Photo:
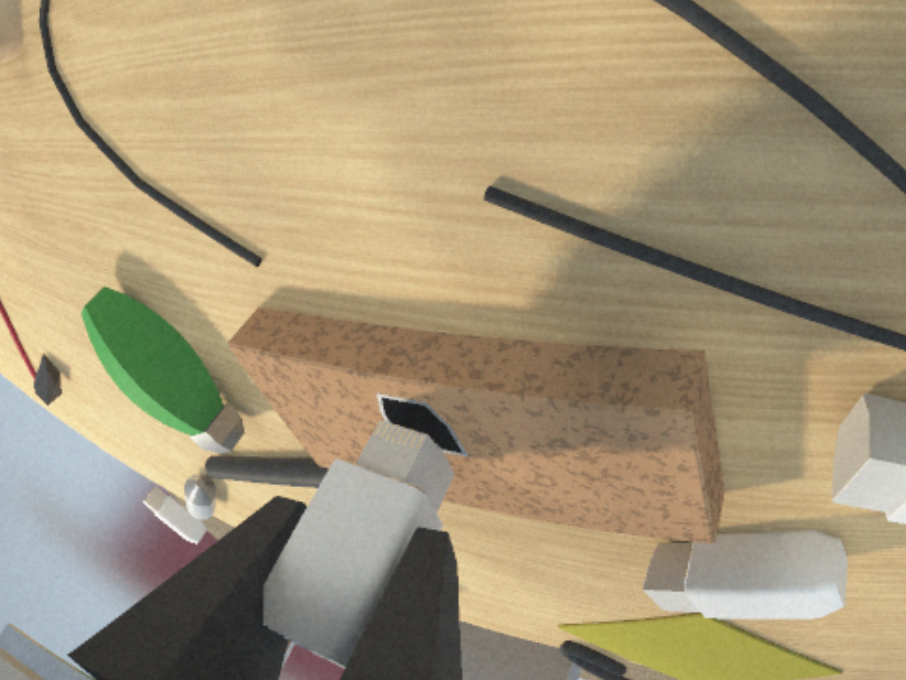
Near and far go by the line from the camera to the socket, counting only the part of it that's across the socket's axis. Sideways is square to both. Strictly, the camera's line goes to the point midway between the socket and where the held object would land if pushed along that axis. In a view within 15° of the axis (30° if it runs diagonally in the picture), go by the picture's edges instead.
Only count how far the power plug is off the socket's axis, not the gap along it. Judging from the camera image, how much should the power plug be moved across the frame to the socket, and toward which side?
1.3 mm toward the left

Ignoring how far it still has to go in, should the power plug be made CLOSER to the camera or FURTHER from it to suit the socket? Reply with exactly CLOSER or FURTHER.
CLOSER

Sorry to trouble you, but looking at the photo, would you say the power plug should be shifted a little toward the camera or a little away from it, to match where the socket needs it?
toward

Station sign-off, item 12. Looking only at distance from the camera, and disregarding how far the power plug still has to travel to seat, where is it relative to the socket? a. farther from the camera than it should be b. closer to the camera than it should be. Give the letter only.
a

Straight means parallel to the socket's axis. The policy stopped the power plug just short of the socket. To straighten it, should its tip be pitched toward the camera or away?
Its tip should be pitched away from the camera.

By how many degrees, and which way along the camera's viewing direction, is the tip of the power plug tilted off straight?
2° toward the camera

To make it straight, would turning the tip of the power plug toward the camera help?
No

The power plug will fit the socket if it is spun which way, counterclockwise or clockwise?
counterclockwise

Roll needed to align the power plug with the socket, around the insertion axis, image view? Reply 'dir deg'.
ccw 11

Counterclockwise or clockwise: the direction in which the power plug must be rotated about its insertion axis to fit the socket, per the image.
counterclockwise
